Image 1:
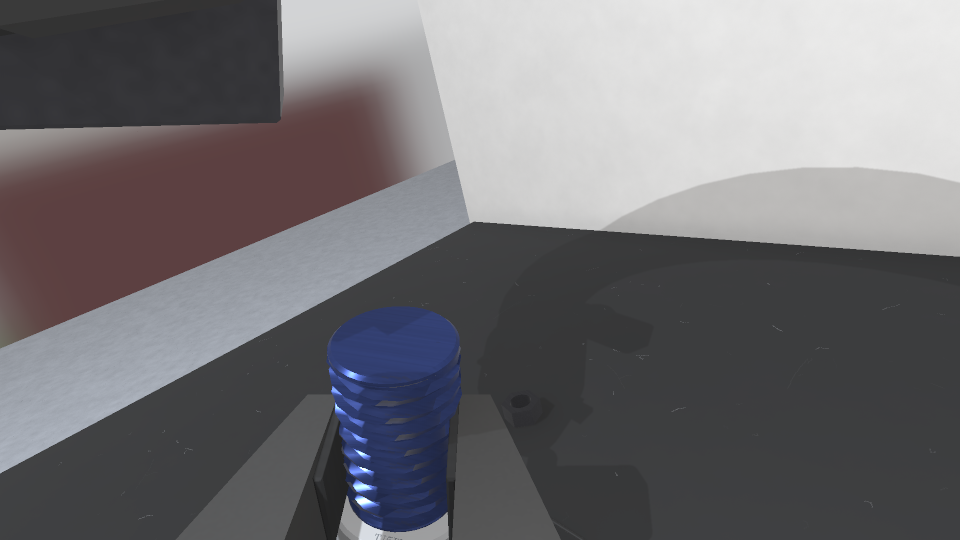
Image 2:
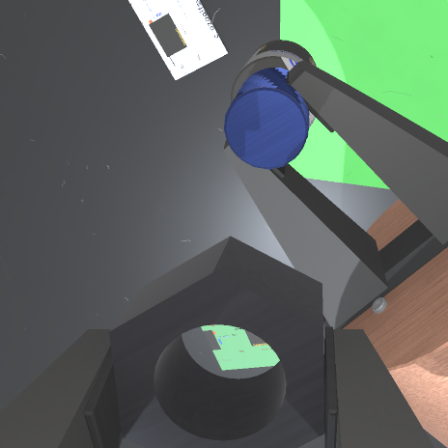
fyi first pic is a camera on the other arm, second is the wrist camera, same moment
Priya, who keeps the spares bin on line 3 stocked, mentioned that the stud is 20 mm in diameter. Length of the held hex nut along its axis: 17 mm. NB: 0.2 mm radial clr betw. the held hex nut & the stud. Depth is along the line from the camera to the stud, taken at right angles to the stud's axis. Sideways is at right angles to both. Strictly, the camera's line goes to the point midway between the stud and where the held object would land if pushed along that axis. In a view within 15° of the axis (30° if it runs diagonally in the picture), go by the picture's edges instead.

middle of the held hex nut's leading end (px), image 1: x=85, y=95
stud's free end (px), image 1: x=394, y=338
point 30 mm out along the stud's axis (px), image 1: x=379, y=133
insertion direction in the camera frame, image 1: [-0.01, 0.88, 0.47]
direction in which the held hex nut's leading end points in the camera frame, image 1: [-0.10, 0.92, 0.37]
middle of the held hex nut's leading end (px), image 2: x=236, y=330
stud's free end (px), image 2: x=266, y=129
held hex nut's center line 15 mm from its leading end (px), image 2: x=222, y=377
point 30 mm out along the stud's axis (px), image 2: x=252, y=174
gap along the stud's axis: 37.4 mm
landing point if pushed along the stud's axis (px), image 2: x=255, y=239
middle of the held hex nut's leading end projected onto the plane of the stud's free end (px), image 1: x=187, y=423

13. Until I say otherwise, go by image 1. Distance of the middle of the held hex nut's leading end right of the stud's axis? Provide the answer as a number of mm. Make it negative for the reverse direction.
-26.9

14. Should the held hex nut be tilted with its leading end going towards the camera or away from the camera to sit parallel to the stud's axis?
away

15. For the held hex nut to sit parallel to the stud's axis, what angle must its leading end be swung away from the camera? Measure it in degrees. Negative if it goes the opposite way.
4

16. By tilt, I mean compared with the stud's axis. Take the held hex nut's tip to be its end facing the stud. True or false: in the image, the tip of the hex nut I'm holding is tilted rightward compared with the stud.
False

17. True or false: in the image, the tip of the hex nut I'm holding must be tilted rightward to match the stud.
True

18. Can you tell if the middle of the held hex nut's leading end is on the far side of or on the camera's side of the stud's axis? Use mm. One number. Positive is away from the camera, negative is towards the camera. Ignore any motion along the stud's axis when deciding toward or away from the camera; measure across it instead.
-8.5

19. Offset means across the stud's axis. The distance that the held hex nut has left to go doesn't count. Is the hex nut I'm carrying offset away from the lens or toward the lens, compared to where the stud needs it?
It's offset toward the lens.
